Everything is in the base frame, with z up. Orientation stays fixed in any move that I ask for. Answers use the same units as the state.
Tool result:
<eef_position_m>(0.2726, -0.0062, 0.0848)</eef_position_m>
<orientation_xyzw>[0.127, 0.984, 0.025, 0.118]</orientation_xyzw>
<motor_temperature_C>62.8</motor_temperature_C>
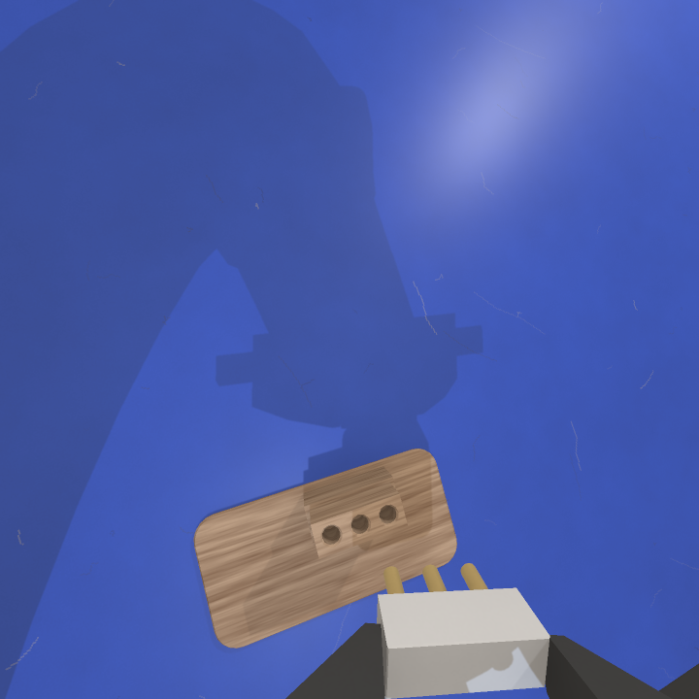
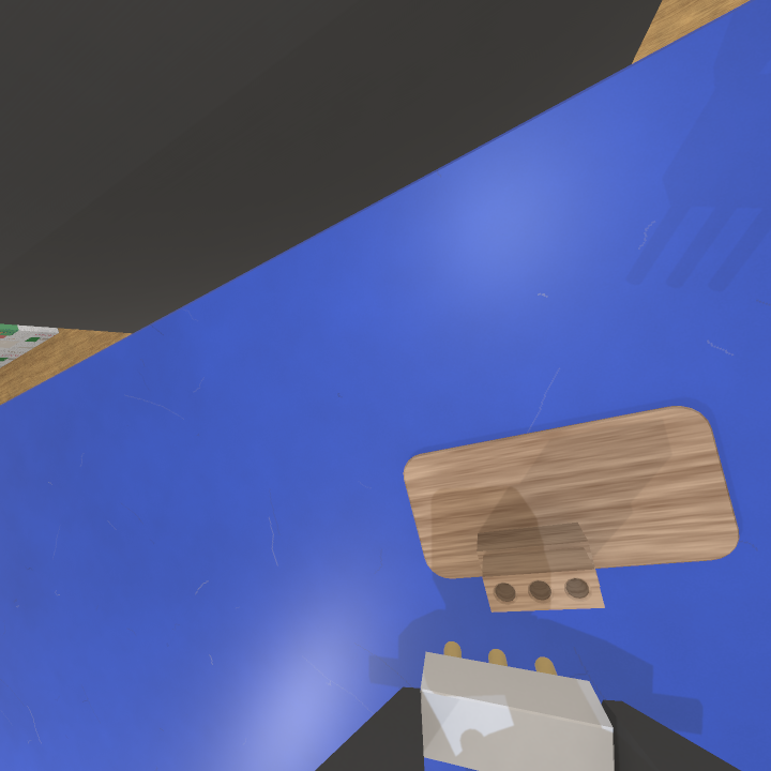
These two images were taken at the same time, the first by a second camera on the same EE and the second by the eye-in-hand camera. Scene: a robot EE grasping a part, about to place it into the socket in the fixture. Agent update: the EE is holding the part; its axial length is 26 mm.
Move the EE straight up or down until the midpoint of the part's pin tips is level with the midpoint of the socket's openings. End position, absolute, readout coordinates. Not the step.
(0.2726, -0.0062, 0.0531)
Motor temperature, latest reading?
62.8 C
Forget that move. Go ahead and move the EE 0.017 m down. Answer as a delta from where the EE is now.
(0.0000, 0.0000, -0.0170)
